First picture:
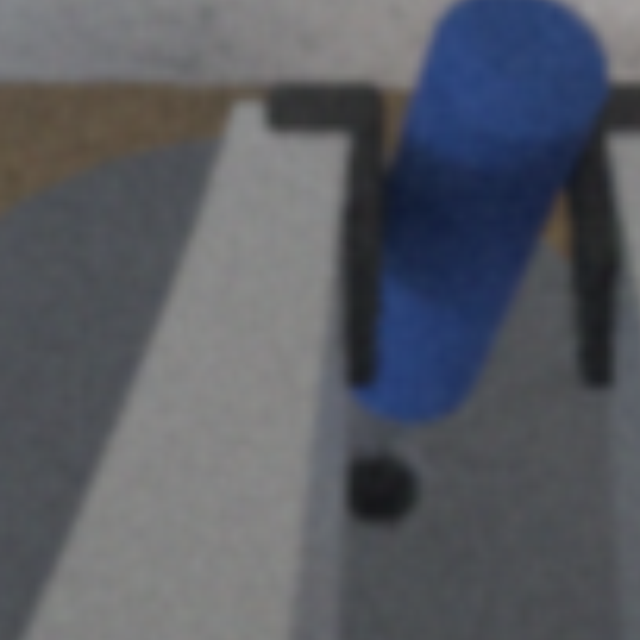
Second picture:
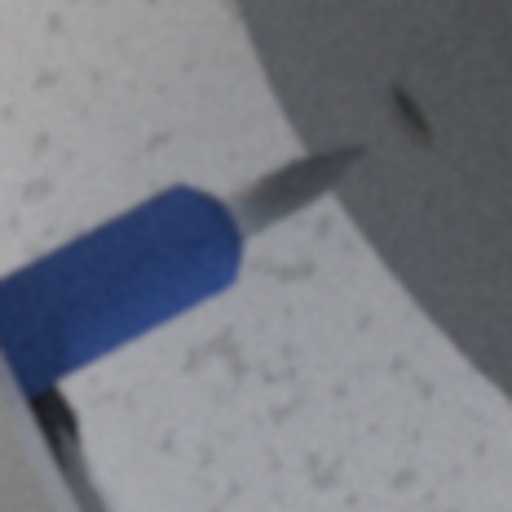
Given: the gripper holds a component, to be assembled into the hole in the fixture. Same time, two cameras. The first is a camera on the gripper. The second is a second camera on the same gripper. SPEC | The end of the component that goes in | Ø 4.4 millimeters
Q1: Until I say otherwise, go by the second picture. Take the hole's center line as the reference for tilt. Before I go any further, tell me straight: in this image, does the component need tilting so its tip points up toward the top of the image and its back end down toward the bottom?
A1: Yes
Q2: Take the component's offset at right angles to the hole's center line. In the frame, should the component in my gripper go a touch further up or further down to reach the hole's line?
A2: up
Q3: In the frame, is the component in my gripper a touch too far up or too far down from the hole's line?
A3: down
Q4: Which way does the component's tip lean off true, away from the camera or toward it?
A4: Away
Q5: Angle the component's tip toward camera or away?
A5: toward
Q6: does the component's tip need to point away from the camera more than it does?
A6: no
